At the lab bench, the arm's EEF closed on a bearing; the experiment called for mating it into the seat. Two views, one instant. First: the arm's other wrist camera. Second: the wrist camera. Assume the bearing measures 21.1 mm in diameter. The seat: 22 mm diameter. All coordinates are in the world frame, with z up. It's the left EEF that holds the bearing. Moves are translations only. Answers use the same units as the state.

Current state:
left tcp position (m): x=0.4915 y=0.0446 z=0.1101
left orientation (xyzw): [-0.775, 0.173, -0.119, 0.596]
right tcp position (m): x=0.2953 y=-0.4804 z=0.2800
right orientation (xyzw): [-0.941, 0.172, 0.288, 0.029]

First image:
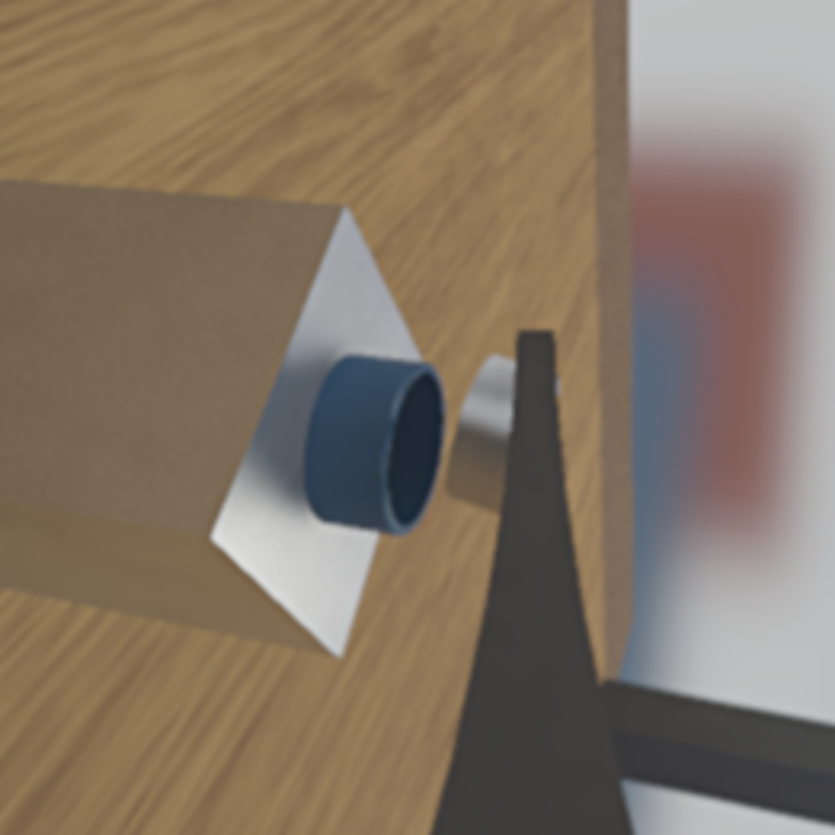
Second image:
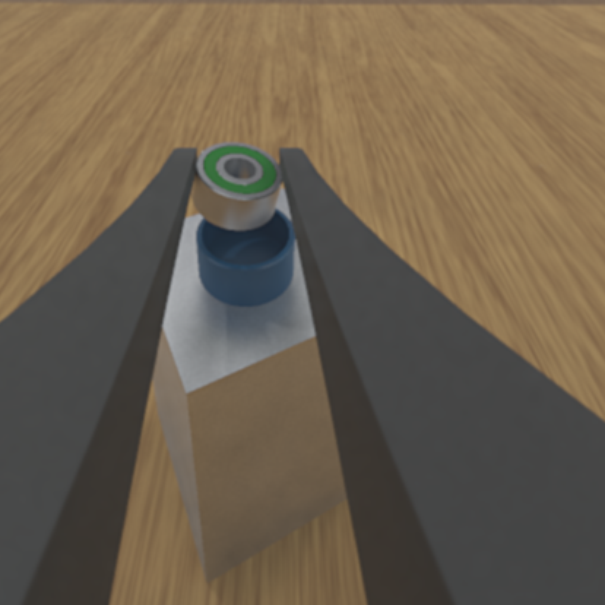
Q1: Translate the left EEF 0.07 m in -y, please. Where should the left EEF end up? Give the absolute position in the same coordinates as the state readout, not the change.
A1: x=0.4915 y=-0.0254 z=0.1101
